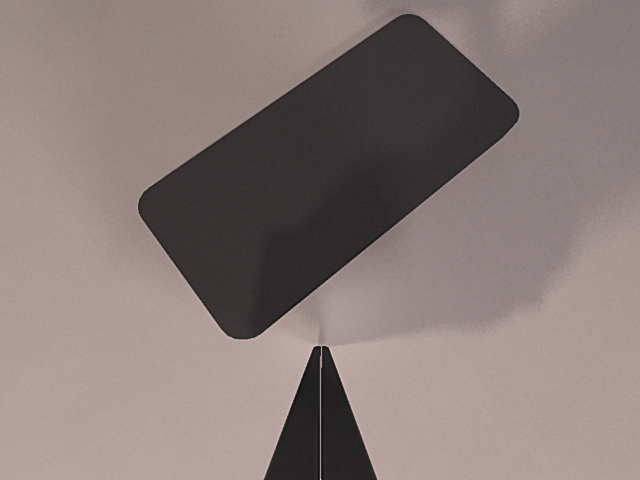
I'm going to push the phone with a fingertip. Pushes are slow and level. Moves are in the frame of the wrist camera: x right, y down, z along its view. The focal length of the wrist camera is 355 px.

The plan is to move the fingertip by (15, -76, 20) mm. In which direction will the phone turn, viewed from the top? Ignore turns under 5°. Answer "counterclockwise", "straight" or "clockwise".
straight

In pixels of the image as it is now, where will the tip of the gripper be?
(354, 161)

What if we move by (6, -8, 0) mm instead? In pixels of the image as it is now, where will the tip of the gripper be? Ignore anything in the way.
(335, 329)
